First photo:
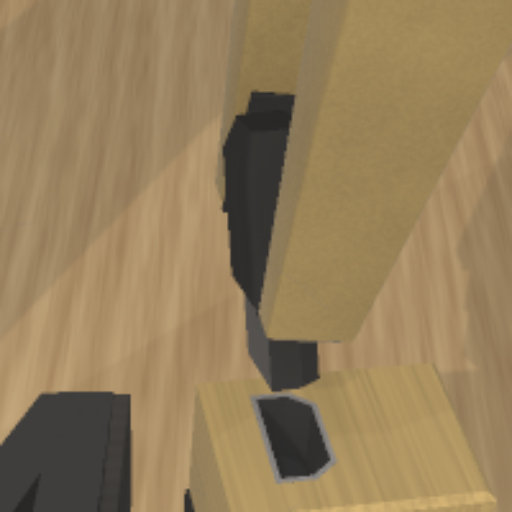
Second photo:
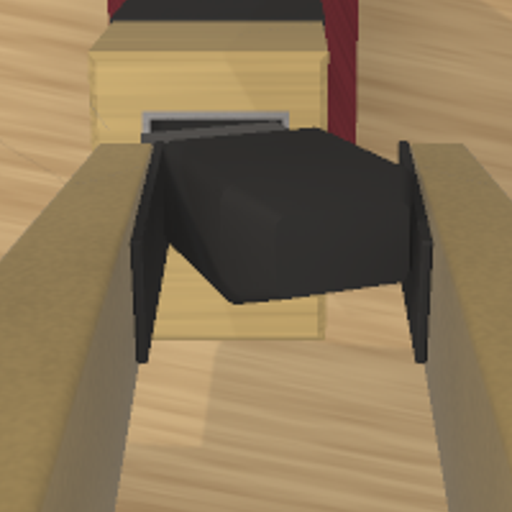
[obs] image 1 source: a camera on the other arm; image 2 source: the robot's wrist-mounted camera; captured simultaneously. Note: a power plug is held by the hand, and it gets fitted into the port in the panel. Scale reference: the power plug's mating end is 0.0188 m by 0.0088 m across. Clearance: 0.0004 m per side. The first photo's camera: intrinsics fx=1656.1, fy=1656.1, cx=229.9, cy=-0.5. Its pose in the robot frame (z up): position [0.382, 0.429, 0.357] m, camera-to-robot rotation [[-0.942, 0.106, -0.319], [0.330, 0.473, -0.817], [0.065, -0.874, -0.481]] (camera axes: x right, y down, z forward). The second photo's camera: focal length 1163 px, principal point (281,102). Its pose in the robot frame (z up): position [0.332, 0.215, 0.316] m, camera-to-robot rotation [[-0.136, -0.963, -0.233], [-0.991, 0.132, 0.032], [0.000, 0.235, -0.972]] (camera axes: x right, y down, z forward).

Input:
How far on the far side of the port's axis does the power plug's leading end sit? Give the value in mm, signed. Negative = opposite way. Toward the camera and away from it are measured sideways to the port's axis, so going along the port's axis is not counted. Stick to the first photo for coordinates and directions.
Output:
-1
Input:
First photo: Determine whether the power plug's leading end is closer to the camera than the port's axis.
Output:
yes
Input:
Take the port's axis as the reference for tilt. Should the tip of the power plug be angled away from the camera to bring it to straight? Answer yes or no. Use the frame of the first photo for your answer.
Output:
yes
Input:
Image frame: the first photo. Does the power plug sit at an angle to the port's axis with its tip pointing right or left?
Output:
right
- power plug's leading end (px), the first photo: (284,369)
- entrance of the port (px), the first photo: (294,435)
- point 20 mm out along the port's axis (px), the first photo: (304,347)
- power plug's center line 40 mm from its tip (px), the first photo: (269,141)
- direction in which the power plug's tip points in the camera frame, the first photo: [0.07, 0.99, 0.14]
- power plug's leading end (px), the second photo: (209,159)
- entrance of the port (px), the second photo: (216,149)
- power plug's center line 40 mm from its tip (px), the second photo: (330,240)
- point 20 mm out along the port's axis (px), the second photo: (207,191)
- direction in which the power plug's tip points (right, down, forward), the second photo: [-0.37, -0.16, 0.92]
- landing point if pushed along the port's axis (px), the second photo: (215,129)
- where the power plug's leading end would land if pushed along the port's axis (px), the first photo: (277,437)
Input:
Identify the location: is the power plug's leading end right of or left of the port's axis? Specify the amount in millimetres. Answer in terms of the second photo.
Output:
left, 1 mm
